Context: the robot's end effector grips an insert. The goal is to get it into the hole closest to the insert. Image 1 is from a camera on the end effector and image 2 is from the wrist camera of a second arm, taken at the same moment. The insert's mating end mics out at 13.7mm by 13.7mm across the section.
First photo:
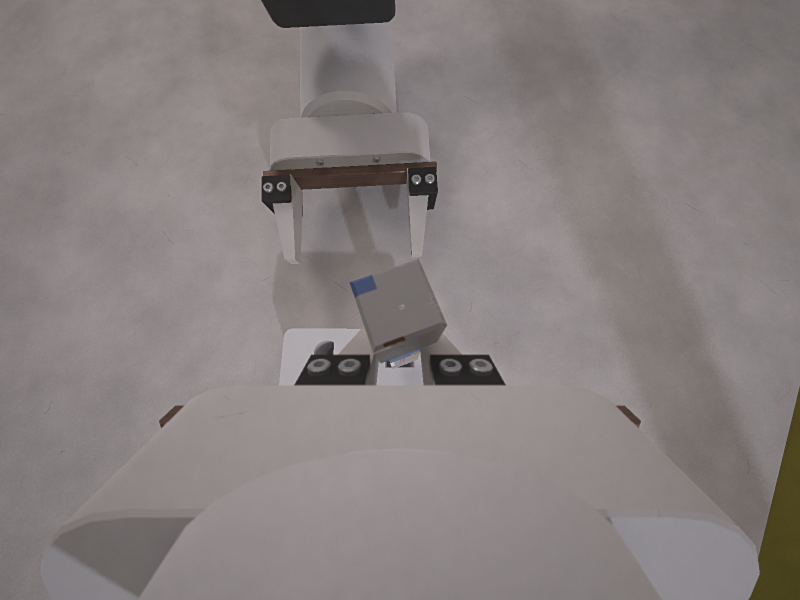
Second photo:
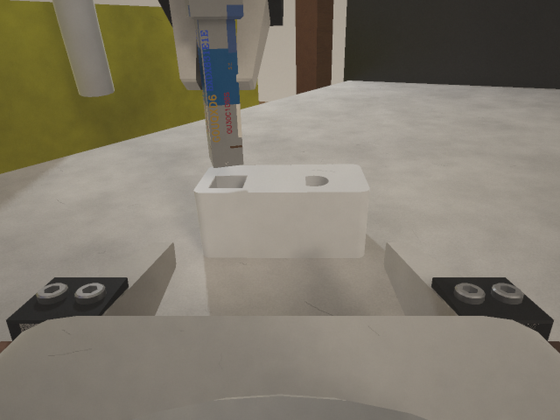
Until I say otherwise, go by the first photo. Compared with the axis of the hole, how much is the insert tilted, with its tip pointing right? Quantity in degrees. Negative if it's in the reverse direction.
2

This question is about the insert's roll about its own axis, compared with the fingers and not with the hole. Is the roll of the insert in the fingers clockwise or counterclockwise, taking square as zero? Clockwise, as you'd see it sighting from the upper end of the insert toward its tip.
Counterclockwise

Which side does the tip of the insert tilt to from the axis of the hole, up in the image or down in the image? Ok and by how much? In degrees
Down, 4°

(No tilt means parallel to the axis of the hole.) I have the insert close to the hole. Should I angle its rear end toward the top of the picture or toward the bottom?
Bottom

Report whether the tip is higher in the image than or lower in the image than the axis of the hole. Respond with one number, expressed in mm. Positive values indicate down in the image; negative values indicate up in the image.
0.1

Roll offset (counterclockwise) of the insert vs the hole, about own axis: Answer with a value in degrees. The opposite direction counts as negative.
20

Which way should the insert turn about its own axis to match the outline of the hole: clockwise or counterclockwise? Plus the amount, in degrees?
Clockwise, 20°

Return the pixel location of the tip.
[400, 351]

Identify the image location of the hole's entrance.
[399, 353]

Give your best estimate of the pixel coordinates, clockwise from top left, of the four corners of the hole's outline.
[385, 339], [413, 339], [413, 367], [385, 367]

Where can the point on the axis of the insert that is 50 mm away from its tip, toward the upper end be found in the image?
[399, 331]

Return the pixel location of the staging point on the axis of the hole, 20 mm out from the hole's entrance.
[400, 350]

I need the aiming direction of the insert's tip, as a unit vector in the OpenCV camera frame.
[0.01, 0.31, 0.95]

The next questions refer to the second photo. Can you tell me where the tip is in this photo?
[226, 161]

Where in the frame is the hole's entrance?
[228, 181]

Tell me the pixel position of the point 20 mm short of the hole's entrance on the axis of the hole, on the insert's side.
[224, 140]

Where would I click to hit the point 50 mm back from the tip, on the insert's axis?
[216, 43]

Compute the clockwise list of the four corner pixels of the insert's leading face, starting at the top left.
[209, 157], [237, 154], [243, 164], [213, 168]

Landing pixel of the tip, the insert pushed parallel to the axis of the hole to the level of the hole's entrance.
[228, 181]

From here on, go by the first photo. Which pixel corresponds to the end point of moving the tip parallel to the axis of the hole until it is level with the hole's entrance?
[400, 353]

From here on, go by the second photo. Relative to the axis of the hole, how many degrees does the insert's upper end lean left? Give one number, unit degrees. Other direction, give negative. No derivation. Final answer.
-1
